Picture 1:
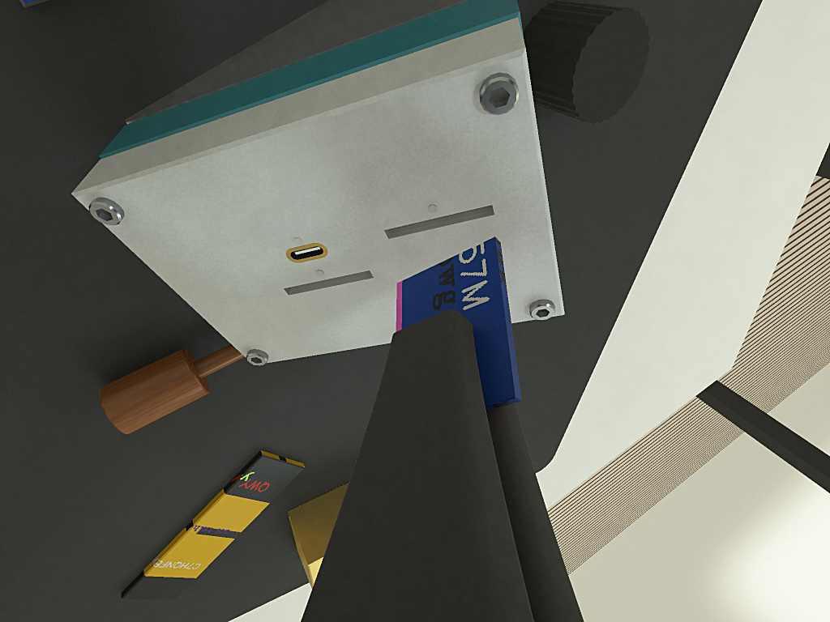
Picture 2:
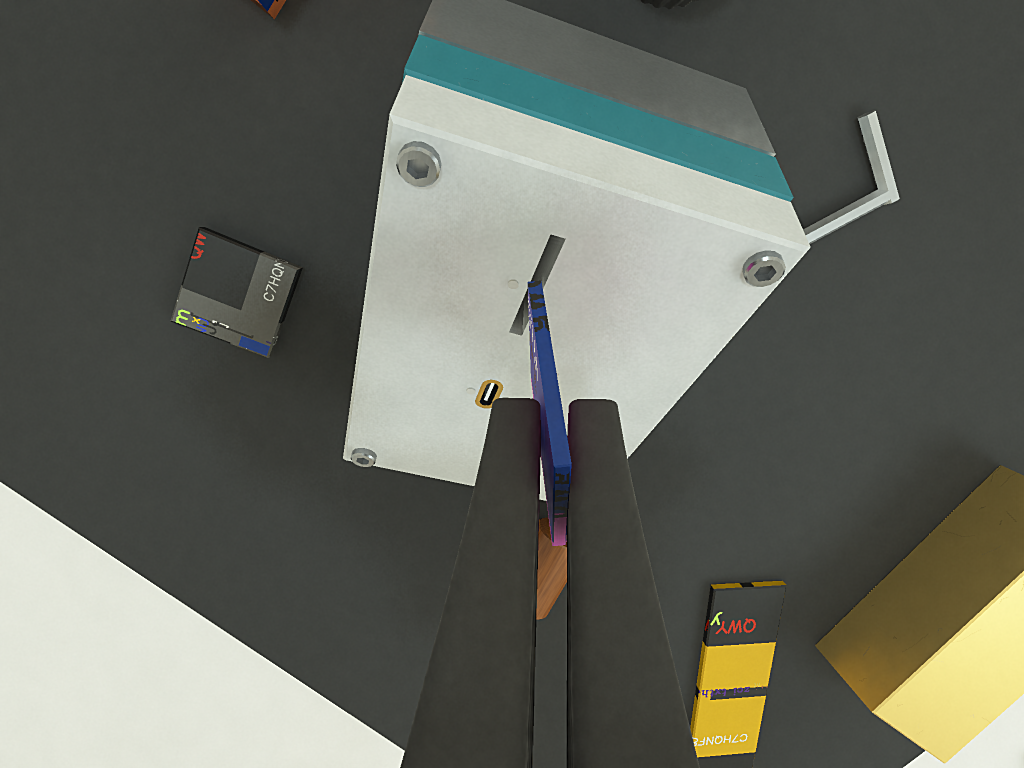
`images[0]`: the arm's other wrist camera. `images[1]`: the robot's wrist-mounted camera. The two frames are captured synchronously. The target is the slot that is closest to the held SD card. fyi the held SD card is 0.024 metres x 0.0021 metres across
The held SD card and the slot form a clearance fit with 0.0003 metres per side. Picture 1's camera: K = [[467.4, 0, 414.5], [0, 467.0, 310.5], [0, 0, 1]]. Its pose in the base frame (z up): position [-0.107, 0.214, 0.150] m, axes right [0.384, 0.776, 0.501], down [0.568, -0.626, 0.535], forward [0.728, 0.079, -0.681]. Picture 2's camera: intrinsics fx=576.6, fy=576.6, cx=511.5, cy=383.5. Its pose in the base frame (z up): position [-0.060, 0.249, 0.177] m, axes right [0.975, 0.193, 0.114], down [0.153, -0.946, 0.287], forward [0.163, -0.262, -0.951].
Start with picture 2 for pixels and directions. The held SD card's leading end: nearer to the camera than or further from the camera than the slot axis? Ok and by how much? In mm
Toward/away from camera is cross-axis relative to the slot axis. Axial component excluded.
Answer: Nearer, 1.7 mm
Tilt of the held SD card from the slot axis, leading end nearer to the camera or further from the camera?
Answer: Nearer
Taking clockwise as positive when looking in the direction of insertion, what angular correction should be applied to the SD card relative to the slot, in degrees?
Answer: 19°
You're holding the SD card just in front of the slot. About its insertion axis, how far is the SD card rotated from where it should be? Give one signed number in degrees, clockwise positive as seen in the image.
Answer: -19°
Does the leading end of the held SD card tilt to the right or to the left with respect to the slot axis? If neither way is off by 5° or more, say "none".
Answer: Left
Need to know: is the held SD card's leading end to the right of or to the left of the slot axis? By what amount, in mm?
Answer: Right, 0.5 mm
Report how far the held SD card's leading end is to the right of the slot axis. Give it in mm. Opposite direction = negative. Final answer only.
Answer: 0.5
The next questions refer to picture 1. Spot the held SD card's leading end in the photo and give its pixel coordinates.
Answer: (445, 263)
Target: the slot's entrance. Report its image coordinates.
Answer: (438, 222)
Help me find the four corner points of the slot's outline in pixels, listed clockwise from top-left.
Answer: (384, 230), (492, 204), (494, 214), (388, 239)
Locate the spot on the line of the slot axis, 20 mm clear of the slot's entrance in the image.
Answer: (436, 289)
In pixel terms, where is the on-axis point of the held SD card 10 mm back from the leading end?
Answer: (447, 304)
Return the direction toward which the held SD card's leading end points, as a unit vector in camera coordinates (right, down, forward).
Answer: [-0.01, -0.85, 0.53]
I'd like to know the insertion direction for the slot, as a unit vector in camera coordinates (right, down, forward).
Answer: [0.05, -0.77, 0.64]
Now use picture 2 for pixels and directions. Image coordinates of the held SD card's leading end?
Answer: (535, 334)
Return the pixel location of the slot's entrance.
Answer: (535, 289)
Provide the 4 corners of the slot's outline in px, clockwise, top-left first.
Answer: (550, 234), (565, 238), (521, 335), (508, 332)
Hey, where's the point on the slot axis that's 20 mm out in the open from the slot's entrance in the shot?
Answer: (530, 371)
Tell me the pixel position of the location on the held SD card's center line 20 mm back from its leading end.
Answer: (549, 435)
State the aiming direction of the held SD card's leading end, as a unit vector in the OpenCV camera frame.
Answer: [-0.08, -0.79, 0.61]
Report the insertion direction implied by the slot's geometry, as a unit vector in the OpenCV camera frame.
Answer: [0.06, -0.77, 0.64]
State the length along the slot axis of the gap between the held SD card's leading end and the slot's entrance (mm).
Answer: 13.3 mm
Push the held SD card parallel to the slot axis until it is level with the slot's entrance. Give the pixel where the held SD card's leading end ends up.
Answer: (538, 282)
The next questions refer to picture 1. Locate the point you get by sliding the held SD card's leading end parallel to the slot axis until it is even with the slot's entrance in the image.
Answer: (445, 220)
